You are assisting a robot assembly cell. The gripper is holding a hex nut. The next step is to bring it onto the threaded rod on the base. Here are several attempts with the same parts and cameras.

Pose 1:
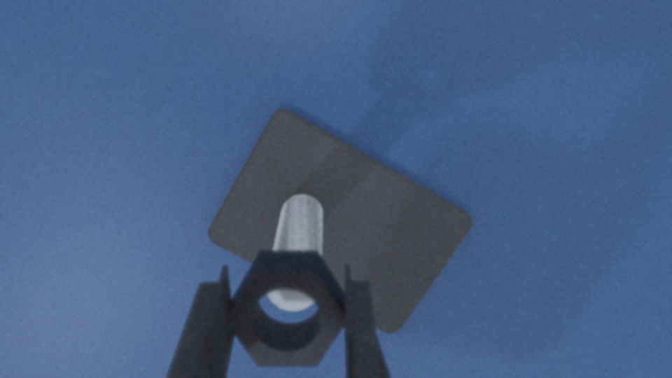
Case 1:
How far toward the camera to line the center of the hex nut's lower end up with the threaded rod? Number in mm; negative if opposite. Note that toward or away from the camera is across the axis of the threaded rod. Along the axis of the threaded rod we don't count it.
-1.7
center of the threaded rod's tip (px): x=292, y=287

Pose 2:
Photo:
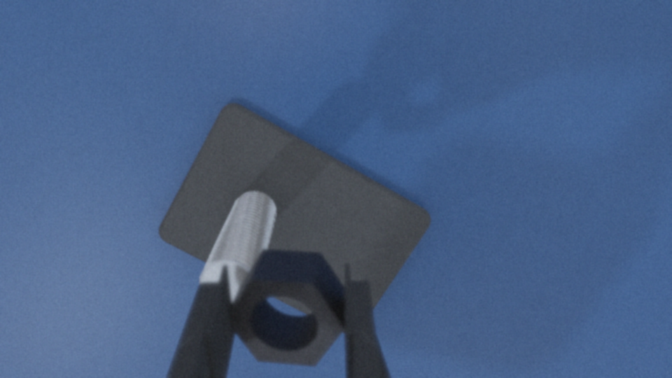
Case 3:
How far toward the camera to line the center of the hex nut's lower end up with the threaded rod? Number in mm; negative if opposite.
-3.2
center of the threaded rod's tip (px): x=227, y=287

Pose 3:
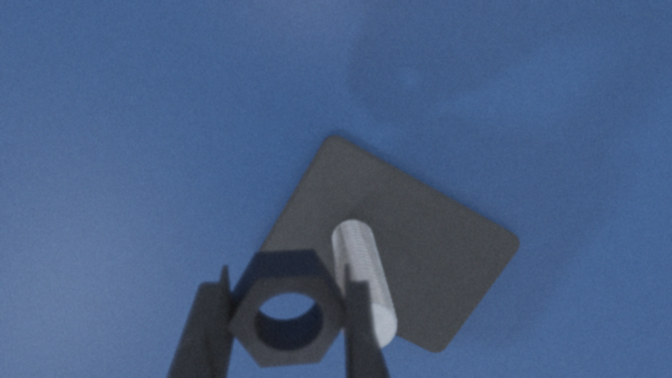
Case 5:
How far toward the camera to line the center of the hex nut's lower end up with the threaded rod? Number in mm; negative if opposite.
-9.6
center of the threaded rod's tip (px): x=369, y=328

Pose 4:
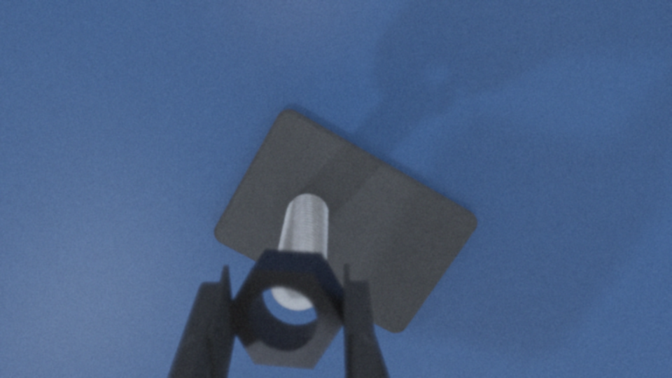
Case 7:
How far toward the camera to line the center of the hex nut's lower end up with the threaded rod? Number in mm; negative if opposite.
-1.7
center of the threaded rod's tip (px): x=297, y=286

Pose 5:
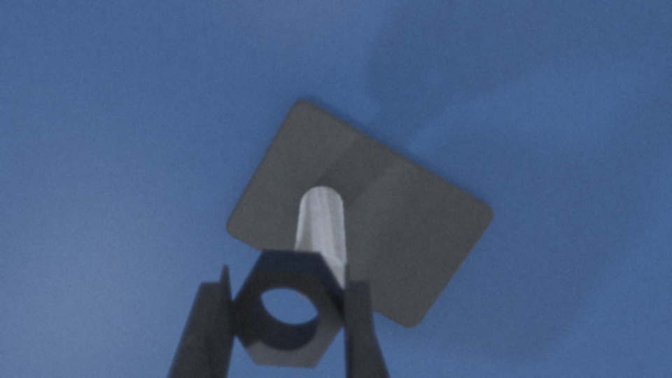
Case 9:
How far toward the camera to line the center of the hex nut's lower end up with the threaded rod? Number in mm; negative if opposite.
1.0
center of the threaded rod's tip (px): x=318, y=278

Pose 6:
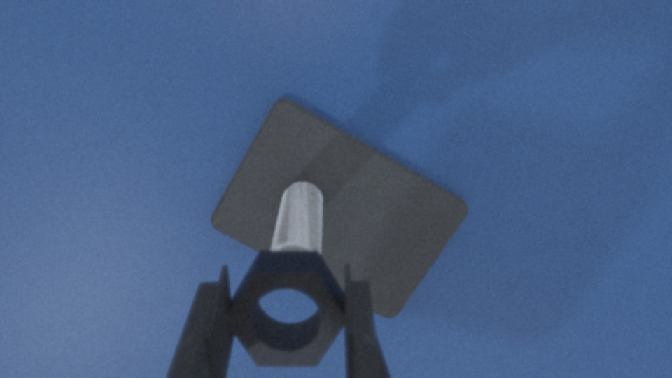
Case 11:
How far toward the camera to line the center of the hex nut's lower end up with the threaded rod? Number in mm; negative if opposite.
0.0
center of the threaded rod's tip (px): x=293, y=267
